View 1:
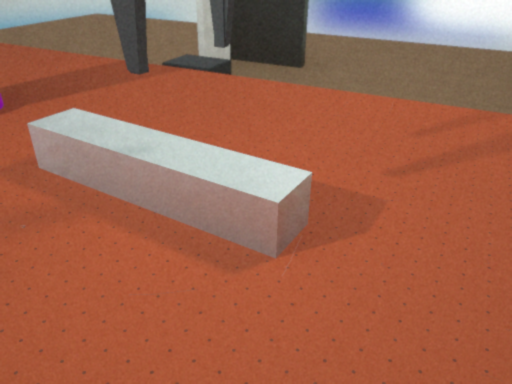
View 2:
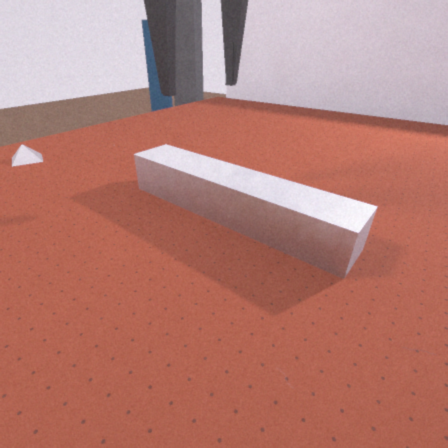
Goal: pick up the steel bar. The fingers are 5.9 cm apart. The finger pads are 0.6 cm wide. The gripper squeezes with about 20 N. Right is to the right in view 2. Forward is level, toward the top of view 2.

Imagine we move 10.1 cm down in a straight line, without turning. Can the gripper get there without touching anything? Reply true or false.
false
